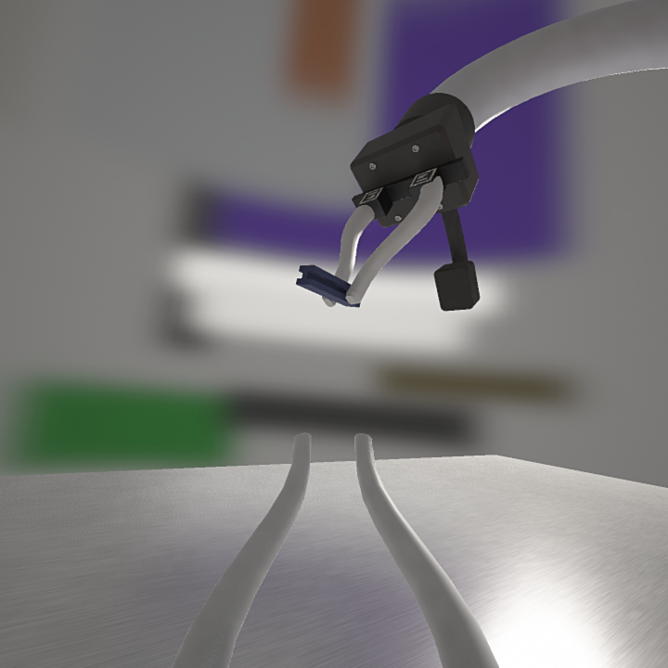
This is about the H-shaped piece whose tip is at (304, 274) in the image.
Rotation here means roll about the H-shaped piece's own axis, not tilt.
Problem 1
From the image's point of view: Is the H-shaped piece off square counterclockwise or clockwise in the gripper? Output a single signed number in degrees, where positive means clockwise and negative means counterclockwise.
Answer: 9
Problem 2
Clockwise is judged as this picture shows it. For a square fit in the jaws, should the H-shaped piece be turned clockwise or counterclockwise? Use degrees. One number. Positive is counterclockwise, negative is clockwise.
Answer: 9
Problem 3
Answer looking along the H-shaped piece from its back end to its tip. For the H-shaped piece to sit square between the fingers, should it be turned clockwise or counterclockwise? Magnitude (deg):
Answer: clockwise, 9°
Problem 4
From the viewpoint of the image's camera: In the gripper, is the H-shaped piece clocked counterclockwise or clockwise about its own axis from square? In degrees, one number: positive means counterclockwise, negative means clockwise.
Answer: -9
